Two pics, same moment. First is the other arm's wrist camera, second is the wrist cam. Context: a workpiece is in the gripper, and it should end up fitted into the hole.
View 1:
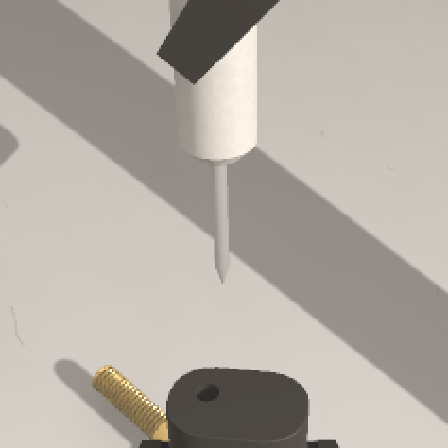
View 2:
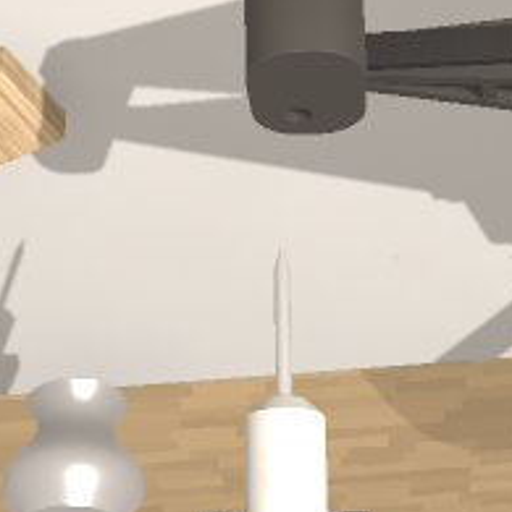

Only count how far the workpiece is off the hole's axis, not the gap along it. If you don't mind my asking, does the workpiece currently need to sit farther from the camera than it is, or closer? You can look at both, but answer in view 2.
farther
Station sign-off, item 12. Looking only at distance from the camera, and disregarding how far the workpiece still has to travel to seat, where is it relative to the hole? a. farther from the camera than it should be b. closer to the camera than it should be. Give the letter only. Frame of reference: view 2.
b
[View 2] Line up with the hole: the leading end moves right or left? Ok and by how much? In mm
right, 2 mm
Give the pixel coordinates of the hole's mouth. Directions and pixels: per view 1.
[207, 392]
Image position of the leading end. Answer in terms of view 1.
[223, 283]
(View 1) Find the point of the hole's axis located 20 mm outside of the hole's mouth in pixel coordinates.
[201, 287]
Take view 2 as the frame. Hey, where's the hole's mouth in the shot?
[297, 115]
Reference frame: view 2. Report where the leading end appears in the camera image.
[281, 246]
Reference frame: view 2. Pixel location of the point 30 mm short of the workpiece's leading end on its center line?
[285, 487]
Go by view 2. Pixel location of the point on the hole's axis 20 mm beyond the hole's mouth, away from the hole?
[300, 258]
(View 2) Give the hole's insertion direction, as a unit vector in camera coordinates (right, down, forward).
[-0.01, -0.96, 0.29]
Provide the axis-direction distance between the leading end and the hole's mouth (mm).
19 mm
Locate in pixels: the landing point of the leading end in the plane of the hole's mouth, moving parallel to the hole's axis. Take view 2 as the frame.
[279, 105]
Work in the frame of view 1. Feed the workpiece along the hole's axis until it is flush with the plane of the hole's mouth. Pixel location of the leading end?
[226, 384]
